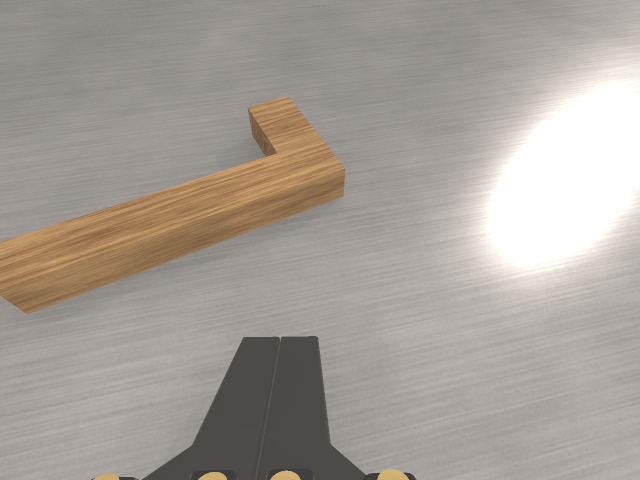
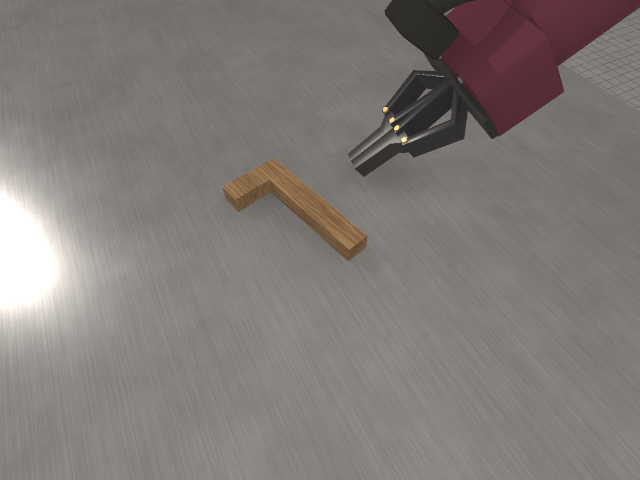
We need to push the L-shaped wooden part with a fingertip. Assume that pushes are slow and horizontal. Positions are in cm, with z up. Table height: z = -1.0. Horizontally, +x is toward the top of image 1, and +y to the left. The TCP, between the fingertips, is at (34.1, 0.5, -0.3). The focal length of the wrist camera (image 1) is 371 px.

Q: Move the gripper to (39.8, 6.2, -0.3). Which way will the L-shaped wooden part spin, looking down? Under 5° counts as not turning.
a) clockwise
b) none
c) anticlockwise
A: a
